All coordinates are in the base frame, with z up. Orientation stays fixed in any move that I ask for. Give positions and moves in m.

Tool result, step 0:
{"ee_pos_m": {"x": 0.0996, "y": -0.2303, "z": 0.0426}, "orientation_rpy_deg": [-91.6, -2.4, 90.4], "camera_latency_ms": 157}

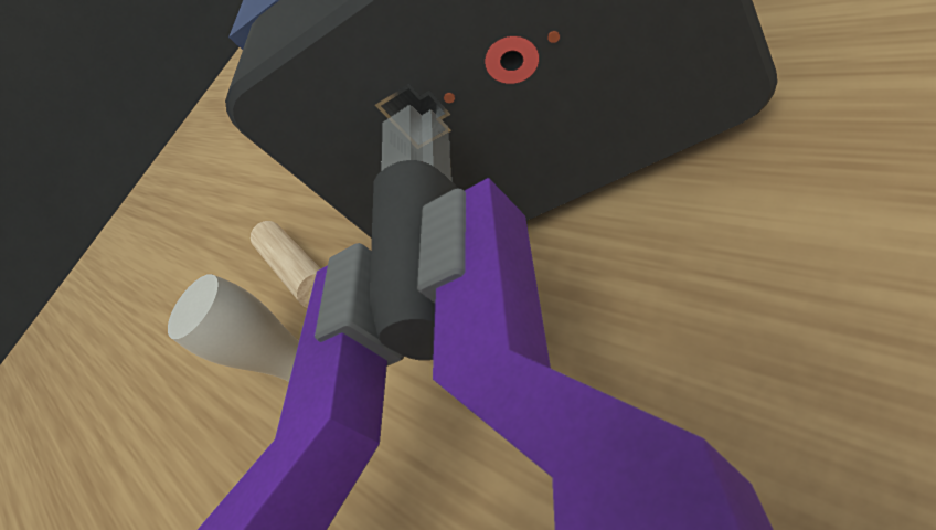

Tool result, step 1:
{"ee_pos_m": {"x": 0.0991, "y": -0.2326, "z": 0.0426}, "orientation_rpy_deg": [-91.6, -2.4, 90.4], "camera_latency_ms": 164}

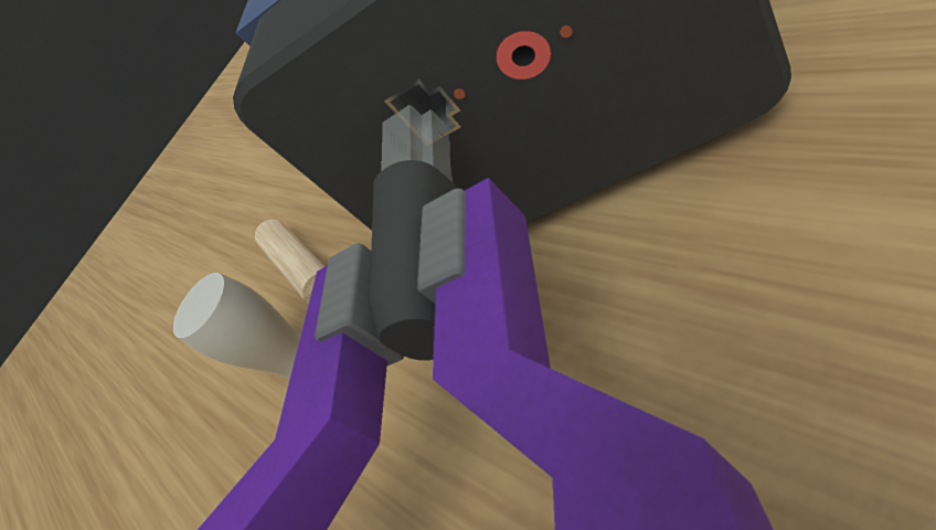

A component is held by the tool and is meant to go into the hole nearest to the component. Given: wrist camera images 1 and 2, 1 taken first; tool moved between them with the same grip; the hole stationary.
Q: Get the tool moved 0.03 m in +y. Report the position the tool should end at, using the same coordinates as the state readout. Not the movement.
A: {"x": 0.0991, "y": -0.2026, "z": 0.0426}
